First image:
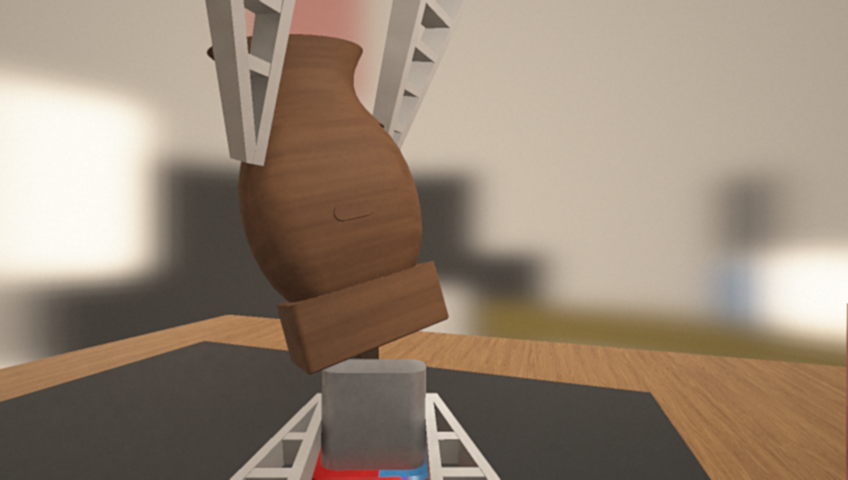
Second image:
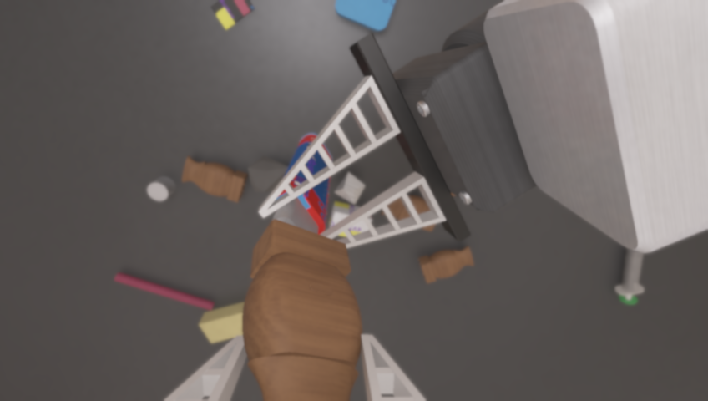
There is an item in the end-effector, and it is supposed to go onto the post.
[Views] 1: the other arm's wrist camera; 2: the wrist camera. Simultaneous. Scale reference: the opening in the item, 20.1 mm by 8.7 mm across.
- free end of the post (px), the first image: (374, 365)
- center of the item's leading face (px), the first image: (370, 339)
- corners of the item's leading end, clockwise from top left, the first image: (290, 361), (413, 314), (451, 317), (308, 376)
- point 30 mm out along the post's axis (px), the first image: (376, 211)
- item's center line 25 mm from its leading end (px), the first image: (334, 209)
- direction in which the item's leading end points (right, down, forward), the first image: [0.27, 0.96, -0.01]
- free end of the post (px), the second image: (292, 241)
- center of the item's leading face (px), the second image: (300, 246)
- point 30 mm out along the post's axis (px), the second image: (276, 303)
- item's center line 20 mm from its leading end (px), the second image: (303, 299)
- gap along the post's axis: 5.9 mm
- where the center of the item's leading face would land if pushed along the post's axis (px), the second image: (302, 237)
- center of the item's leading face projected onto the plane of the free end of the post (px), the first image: (370, 372)
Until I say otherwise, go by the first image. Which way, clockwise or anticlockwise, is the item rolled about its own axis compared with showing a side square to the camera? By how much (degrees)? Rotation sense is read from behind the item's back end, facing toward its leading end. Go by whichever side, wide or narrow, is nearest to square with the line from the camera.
18 degrees anticlockwise
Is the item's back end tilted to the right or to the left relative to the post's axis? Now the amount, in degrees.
16 degrees left
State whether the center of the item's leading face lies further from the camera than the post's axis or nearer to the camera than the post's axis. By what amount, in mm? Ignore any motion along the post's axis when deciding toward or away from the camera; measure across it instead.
3.7 mm nearer
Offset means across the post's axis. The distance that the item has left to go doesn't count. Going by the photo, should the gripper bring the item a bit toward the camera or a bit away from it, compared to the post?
A bit away from the camera, 3.7 mm.
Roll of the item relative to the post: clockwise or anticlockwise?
anticlockwise
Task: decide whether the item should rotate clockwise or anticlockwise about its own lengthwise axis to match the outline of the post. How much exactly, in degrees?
27 degrees clockwise
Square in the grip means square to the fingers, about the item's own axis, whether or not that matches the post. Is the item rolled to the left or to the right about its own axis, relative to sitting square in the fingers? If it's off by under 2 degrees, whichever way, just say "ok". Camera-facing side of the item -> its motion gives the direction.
left
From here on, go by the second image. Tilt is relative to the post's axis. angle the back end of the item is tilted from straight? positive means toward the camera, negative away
-11°
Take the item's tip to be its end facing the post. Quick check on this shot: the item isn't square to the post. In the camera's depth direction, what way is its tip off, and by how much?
Toward the camera, 11°
